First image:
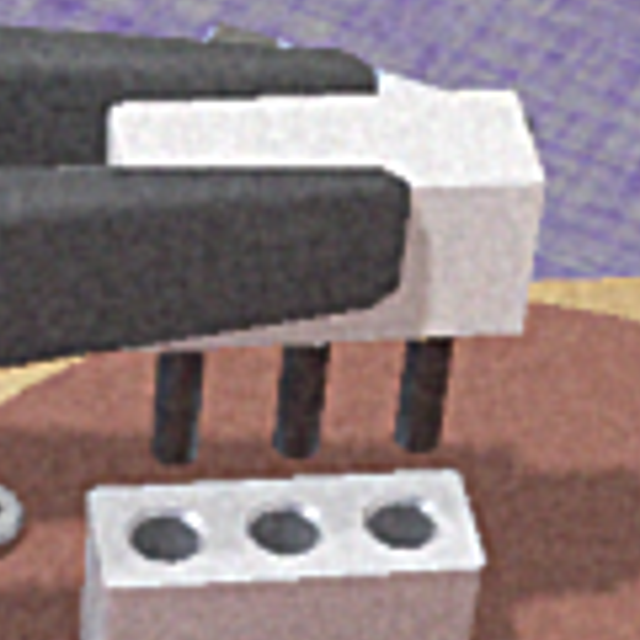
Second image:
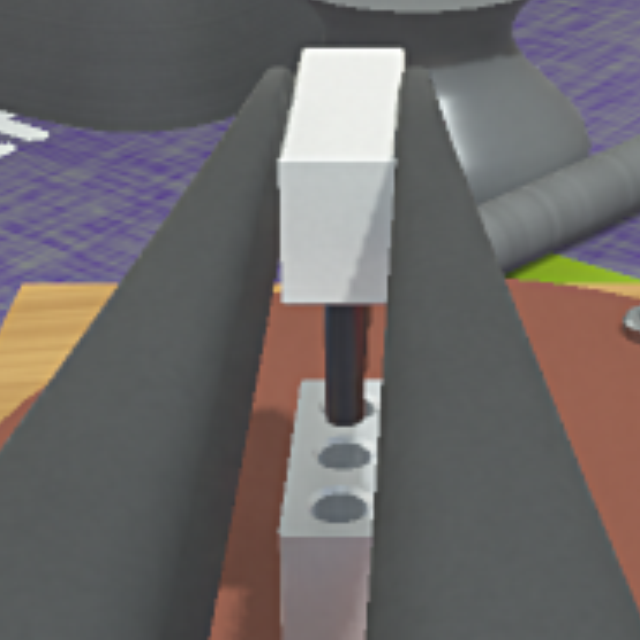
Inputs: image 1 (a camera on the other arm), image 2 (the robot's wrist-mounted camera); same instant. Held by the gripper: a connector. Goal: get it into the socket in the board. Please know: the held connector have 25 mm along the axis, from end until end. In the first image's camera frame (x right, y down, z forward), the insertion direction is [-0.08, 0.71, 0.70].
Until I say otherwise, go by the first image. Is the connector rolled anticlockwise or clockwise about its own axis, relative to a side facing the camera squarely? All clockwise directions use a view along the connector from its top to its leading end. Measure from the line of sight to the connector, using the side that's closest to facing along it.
anticlockwise
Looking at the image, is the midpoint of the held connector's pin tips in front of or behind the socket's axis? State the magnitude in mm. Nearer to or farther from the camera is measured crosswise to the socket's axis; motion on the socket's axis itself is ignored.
in front, 0.5 mm
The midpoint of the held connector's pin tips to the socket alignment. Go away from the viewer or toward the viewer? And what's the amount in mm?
away, 0.5 mm
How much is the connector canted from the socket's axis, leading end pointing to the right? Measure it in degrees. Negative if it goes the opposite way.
0
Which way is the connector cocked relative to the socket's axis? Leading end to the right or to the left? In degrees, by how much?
0°
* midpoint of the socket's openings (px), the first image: (285, 527)
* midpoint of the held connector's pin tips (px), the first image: (296, 443)
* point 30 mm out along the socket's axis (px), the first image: (325, 171)
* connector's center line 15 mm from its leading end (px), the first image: (314, 265)
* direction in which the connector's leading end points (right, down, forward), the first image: [-0.07, 0.71, 0.70]
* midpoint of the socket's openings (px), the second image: (344, 452)
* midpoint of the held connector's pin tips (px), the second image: (349, 368)
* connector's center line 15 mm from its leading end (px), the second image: (347, 206)
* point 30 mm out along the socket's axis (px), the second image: (340, 129)
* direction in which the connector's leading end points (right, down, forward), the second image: [0.00, 0.97, 0.25]
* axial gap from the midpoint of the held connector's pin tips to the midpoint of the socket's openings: 8.1 mm
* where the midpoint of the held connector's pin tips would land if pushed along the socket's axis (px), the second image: (350, 452)
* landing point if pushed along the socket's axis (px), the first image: (286, 533)
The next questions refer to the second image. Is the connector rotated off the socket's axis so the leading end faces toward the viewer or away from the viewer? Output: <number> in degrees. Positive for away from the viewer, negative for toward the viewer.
0
